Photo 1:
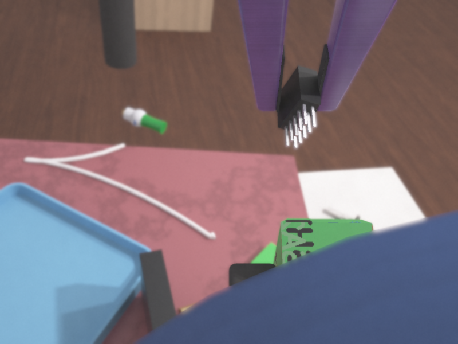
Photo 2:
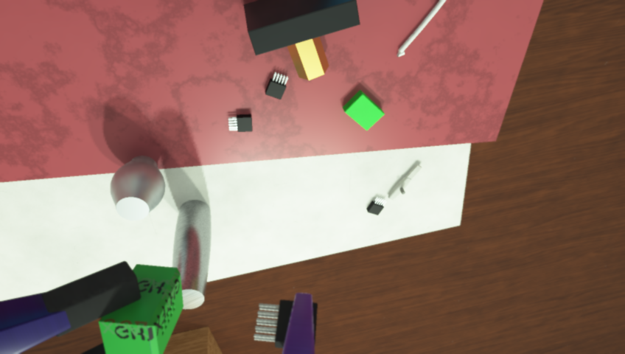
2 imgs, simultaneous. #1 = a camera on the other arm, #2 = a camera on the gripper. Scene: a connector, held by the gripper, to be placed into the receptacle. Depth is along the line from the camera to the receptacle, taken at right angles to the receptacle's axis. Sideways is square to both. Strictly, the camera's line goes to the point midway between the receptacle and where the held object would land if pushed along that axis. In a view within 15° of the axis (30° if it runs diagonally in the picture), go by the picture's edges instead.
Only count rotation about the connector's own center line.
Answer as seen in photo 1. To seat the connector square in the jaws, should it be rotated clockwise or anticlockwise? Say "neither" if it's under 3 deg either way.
anticlockwise
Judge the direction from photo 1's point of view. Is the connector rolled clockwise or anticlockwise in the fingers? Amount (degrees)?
clockwise, 22 deg
